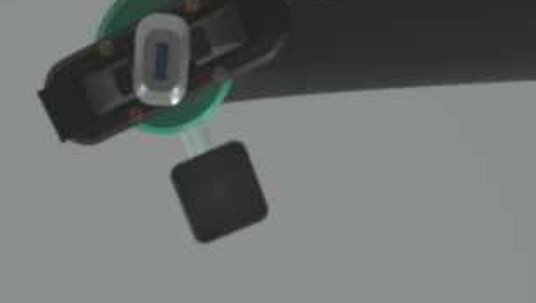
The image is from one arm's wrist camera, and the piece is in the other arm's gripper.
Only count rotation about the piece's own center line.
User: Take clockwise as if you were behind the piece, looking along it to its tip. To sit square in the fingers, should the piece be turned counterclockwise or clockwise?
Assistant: clockwise

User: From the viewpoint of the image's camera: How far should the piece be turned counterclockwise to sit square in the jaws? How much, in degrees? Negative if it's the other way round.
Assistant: 29

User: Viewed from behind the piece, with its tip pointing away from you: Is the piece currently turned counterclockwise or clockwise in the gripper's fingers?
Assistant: counterclockwise

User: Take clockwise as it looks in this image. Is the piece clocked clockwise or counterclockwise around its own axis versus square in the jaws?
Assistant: clockwise
